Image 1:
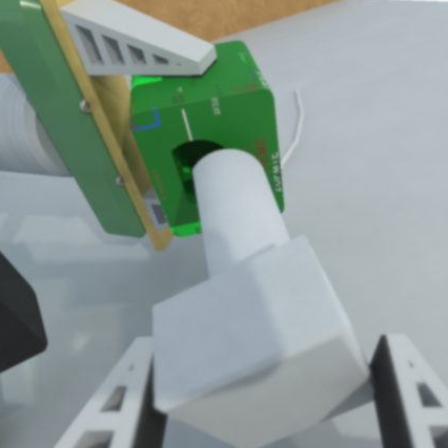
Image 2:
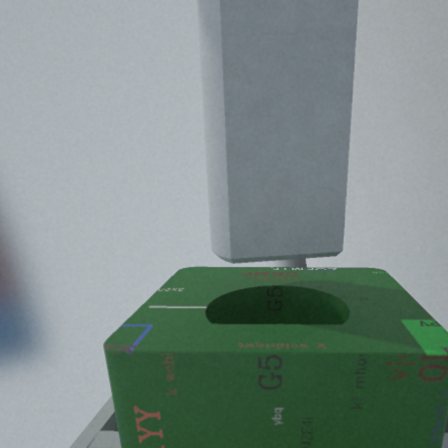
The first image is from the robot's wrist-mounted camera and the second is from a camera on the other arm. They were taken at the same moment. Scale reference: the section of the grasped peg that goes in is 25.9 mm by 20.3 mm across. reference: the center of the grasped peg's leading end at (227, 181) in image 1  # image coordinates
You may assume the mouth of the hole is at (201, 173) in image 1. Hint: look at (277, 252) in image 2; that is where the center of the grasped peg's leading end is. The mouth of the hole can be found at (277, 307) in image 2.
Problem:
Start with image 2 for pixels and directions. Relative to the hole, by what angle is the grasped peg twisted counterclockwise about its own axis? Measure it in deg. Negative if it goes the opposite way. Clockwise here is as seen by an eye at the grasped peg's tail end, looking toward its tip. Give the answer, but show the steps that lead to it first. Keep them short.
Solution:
Across its tip, its midline runs from (218, 256) to (330, 249)
Matched to the hole, that would run from (218, 252) to (335, 253)
So it's rolled about 18° counterclockwise
So: 18
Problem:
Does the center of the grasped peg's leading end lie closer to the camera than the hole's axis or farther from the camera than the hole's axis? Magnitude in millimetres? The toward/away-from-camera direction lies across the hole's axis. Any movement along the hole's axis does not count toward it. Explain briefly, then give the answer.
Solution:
Image 2: tip at (277, 252), hole at (277, 307)
Image 1: tip at (227, 181), hole at (201, 173)
Let g be the gap along the axis, d the offset away from image 2's camera, and s the offset to the right in image 2
s ≈ -0.1 mm
In image 2 it looks 10.9 mm out along the axis: 0.93 g + 0.37 d = 10.9
In image 1 it looks 8.4 mm across the axis (right is positive): 1.0 d + 0.09 s = 8.4
Solving: g = 8.4 mm, d = 8.4 mm
So: Farther, 8.4 mm
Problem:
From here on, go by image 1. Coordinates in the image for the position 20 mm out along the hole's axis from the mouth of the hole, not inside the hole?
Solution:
(207, 208)
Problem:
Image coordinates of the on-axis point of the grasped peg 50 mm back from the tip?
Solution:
(256, 291)
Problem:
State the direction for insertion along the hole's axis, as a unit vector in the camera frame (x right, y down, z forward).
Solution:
[-0.24, -0.70, 0.67]
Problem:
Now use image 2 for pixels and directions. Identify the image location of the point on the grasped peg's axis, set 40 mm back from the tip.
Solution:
(277, 12)
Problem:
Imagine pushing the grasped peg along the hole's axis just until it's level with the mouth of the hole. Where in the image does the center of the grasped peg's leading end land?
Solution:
(277, 292)
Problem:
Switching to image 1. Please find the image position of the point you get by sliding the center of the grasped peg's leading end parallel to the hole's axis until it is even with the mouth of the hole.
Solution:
(224, 168)
